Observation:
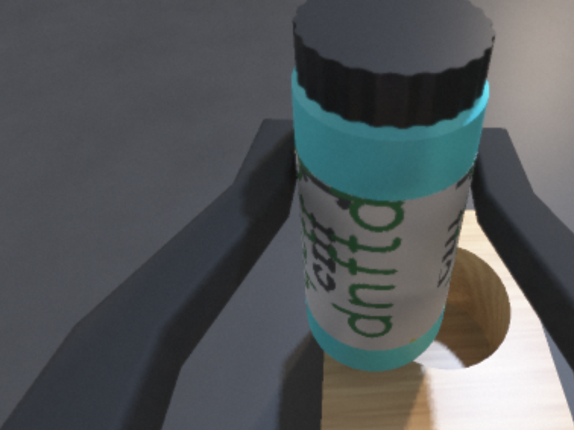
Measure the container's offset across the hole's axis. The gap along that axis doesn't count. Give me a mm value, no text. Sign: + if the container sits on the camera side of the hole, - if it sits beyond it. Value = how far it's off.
7
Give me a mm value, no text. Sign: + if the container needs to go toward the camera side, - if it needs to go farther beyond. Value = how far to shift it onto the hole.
-7
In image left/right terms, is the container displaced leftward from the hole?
Yes
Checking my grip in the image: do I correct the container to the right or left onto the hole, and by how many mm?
Right, 22 mm
